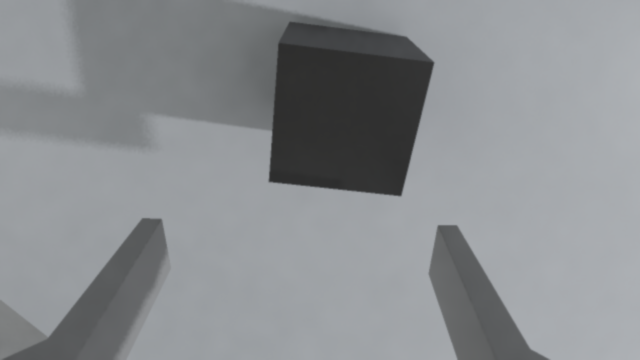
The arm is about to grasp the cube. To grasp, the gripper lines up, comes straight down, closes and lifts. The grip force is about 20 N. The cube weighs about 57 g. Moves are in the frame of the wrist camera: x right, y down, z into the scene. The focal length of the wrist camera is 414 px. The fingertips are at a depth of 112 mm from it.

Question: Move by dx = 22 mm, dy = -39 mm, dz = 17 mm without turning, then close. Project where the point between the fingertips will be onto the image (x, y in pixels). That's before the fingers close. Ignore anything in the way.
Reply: [373, 113]

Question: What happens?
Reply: It's held firmly, and lifts cleanly.

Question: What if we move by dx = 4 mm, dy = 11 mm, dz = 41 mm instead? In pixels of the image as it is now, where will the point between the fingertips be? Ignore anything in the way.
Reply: [316, 258]
